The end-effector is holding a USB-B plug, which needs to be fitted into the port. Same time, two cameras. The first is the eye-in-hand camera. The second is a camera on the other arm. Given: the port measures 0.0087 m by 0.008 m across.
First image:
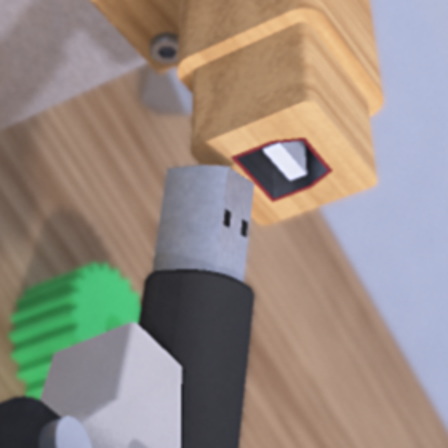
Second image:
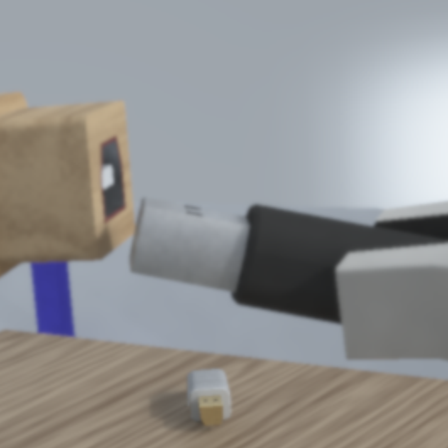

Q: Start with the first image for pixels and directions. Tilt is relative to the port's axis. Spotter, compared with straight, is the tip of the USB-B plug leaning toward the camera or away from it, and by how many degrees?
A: Toward the camera, 20.8°
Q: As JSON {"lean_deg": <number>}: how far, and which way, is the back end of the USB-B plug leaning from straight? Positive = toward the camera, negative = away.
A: {"lean_deg": -20.8}
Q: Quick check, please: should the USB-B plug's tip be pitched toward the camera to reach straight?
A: No
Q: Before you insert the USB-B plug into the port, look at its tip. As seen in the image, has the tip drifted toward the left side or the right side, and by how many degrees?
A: The right side, 6.8 degrees
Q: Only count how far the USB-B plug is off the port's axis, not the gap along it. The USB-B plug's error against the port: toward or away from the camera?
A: Toward
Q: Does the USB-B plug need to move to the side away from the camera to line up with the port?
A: Yes
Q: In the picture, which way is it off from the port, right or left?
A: left
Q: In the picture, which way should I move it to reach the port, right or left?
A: right
